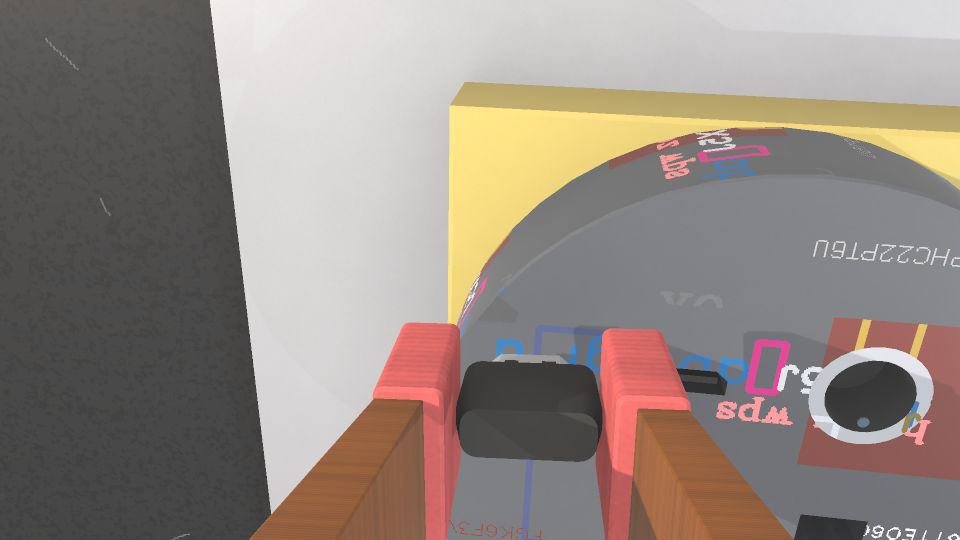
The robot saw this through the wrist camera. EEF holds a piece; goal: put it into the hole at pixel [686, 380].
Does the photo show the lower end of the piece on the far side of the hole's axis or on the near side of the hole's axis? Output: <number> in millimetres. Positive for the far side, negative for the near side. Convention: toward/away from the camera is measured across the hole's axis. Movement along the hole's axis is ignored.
-9.4
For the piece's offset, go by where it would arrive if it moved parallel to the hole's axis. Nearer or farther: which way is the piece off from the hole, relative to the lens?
Nearer
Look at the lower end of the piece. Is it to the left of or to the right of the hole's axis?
left
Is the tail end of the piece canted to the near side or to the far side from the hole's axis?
near side
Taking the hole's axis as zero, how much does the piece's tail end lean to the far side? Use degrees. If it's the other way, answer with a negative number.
-14
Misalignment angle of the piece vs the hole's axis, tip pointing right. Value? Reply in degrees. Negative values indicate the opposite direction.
-4
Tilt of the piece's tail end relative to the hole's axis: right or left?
right
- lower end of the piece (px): (530, 366)
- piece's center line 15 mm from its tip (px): (529, 398)
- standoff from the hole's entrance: 8.7 mm
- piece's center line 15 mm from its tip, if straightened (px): (523, 419)
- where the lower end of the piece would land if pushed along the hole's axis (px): (533, 340)
